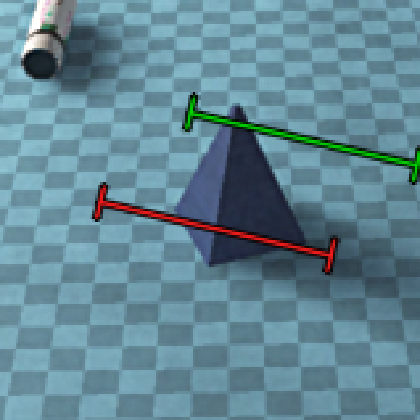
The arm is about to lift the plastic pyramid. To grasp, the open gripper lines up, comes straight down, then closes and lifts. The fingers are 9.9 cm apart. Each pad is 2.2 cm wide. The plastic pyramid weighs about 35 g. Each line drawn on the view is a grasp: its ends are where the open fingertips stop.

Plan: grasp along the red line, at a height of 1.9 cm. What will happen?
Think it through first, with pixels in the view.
Open fingertips: (100, 202) and (330, 255)
Way in: clear.
The fingers overlap it by 0.6 cm from their tips.
They meet a corner or a slope.
That's too steep for friction to hold.
Answer: It slips out as the fingers close.
